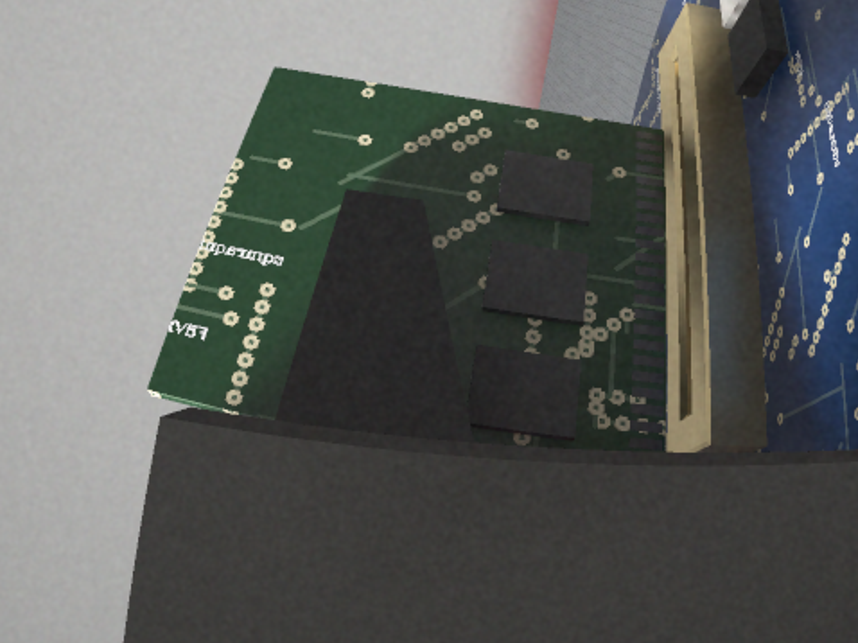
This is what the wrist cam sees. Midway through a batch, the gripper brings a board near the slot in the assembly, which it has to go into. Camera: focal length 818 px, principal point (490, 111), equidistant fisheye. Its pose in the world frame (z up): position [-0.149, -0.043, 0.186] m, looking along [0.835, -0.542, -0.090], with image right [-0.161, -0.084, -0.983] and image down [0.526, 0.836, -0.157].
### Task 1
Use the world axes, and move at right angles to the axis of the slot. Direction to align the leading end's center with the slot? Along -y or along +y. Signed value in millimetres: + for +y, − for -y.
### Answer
-9.4
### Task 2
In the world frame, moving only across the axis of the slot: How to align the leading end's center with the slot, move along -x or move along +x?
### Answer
-x
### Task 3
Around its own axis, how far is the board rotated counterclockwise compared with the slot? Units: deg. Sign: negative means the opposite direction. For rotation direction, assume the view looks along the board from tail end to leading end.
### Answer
9
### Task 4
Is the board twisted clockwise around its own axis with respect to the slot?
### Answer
No
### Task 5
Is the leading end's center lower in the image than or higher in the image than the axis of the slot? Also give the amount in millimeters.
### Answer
8.9 mm lower
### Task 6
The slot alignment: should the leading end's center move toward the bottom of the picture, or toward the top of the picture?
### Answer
Up
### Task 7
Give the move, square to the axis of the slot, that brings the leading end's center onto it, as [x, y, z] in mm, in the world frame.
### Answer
[-1.0, -9.4, 0.0]
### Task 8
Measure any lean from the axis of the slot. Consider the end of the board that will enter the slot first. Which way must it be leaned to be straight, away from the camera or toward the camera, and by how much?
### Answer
Away from the camera, 6°
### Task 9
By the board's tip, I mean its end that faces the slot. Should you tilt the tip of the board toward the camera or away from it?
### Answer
away
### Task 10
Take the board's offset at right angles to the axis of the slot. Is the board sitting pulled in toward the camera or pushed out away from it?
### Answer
Pulled in toward the camera, 3.1 mm.
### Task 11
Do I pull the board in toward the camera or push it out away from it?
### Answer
Push it out away from the camera, 3.1 mm.
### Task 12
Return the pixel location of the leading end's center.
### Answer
(665, 286)
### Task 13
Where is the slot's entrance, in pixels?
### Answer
(681, 214)
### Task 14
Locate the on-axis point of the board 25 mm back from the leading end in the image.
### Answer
(459, 255)
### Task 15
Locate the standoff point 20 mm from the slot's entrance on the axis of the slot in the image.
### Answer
(524, 192)
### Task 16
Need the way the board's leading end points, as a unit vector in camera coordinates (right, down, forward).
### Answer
[0.99, 0.16, -0.01]
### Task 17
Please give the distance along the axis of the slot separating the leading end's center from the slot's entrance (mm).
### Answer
1.9
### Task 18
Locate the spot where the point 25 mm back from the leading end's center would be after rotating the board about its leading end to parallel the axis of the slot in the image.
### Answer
(459, 259)
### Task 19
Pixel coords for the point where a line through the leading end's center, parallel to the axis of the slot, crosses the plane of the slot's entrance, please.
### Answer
(679, 287)
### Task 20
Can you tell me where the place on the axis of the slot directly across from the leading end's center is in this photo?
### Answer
(667, 212)
